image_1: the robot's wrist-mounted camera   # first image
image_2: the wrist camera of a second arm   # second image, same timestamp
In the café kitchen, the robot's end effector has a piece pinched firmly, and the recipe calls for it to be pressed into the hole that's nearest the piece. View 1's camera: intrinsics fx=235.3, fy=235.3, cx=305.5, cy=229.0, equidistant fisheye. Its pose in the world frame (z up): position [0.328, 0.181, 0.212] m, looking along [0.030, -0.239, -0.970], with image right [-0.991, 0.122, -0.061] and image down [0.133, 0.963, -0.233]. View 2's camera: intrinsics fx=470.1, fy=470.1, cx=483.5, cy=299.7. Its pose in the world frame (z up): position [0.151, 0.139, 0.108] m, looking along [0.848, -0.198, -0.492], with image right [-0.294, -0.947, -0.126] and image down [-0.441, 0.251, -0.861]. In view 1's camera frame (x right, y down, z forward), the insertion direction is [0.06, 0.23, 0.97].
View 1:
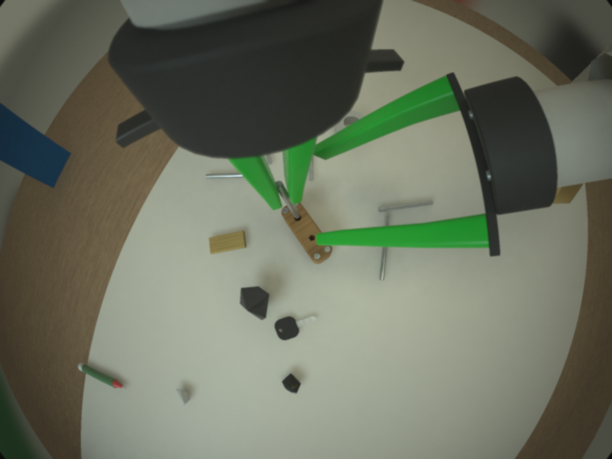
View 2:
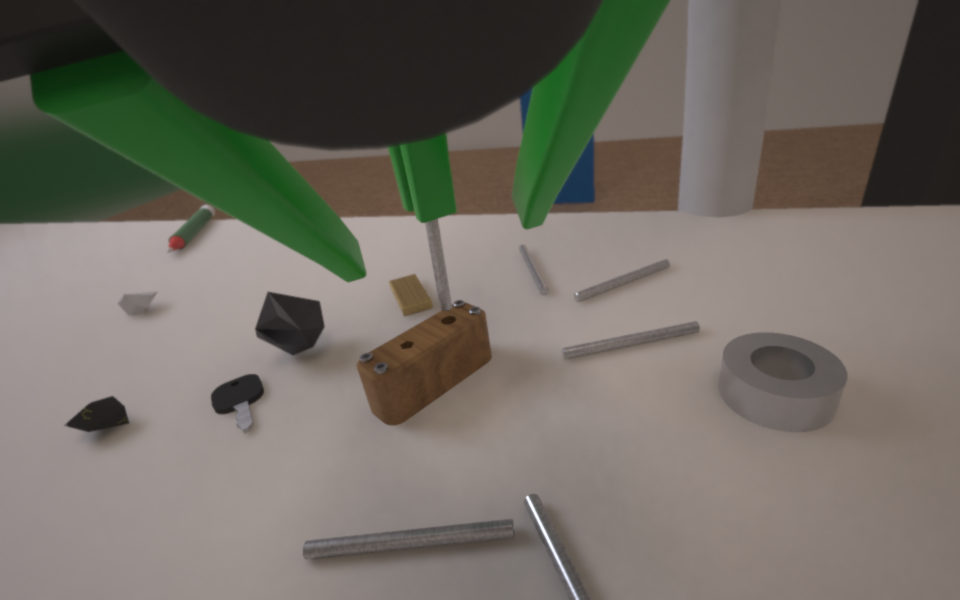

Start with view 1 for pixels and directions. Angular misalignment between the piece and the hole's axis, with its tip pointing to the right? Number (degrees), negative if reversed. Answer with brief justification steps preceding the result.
Tip at (297, 215)
50 mm back along its center line: (284, 195)
If it were straight, that would be at (290, 196)
The difference has a component of 4.9 px to the left
At about 1.33 px/mm, that's 4.9 / 1.33 = 3.7 mm
Its tail end leans asin(3.7 / 50) = 4° that way, so its tip points to the right
=> 4
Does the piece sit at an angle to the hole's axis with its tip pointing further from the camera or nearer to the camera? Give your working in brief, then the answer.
Tip at (297, 215)
50 mm back along its center line: (284, 195)
If it were straight, that would be at (290, 196)
The difference has a component of 2.9 px further from the camera
At about 1.22 px/mm, that's 2.9 / 1.22 = 2.4 mm
Its tail end leans asin(2.4 / 50) = 3° that way, so its tip points nearer to the camera
=> nearer
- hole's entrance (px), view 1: (297, 217)
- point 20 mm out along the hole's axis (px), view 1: (295, 211)
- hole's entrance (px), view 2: (448, 320)
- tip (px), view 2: (446, 308)
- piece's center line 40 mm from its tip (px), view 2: (432, 226)
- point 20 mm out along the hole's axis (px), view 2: (441, 283)
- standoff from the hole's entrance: 6.5 mm
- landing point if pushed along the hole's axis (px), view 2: (448, 320)
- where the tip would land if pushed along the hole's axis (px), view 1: (297, 217)
